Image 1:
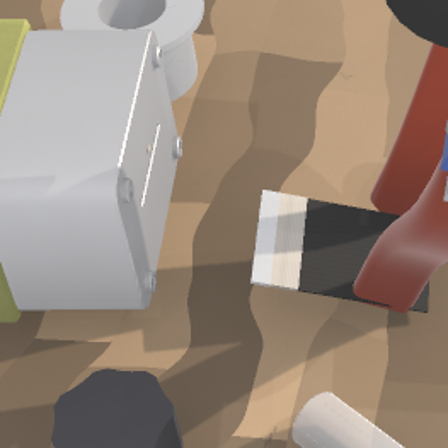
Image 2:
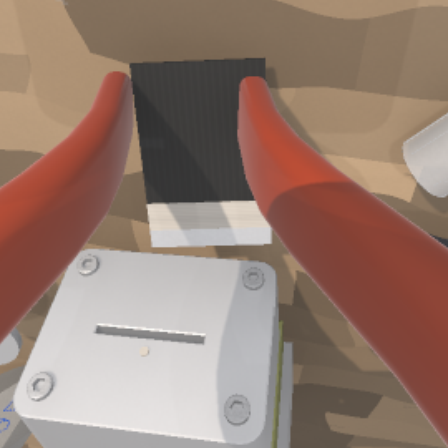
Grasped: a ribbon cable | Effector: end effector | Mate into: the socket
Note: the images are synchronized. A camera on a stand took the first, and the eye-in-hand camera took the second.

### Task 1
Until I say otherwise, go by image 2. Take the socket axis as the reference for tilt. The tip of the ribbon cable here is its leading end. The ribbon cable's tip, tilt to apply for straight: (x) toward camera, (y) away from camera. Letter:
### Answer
y

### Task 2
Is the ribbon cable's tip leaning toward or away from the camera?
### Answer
It's leaning toward the camera.

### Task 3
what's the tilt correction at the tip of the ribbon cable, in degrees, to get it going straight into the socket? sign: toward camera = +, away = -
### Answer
-17°

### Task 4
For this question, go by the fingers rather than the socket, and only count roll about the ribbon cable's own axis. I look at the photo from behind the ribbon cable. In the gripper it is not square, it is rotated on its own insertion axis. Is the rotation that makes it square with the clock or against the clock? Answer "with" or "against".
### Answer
against

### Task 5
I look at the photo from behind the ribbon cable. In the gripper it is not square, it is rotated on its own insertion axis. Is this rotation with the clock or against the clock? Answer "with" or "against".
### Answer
with

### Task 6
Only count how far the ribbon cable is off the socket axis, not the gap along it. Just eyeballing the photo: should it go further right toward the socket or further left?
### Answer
It should go further left.

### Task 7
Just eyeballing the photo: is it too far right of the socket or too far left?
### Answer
It's too far right.

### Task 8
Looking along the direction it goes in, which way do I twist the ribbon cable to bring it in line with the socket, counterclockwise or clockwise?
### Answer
Twist it 7° clockwise.

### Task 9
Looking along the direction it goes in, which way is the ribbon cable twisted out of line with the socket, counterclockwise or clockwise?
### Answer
It's twisted 7° counterclockwise out of line.

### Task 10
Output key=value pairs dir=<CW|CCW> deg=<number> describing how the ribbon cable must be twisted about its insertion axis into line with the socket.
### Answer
dir=CW deg=7

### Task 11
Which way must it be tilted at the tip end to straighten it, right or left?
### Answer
right

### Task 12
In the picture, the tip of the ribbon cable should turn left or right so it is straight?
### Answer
right

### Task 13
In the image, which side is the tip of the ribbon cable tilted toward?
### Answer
Left
